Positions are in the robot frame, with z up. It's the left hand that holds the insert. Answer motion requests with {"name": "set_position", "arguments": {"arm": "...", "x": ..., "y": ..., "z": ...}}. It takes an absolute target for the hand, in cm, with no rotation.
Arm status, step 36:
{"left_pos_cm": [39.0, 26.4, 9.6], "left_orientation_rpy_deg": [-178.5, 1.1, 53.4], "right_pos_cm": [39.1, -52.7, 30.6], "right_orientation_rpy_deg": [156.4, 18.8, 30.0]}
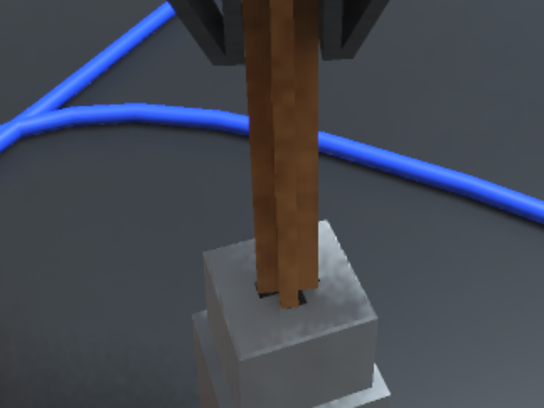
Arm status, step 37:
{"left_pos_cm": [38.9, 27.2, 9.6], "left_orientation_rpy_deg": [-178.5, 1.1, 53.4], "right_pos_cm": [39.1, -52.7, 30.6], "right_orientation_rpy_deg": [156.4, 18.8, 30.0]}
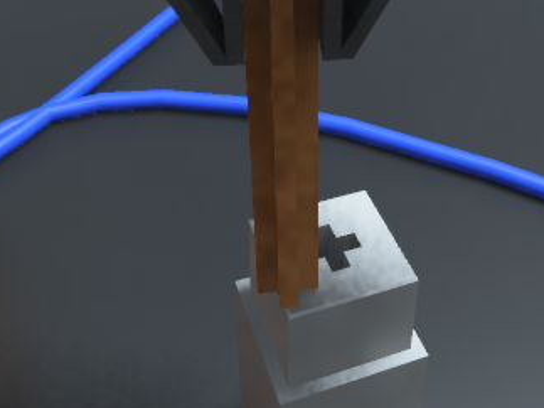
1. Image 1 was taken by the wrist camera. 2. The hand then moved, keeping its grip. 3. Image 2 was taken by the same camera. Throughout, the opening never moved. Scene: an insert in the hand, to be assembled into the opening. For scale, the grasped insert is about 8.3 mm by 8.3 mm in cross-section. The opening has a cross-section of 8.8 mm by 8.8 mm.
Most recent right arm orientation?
[156.4, 18.8, 30.0]

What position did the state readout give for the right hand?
[39.1, -52.7, 30.6]

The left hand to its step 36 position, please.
{"name": "set_position", "arguments": {"arm": "left", "x": 39.0, "y": 26.4, "z": 9.6}}
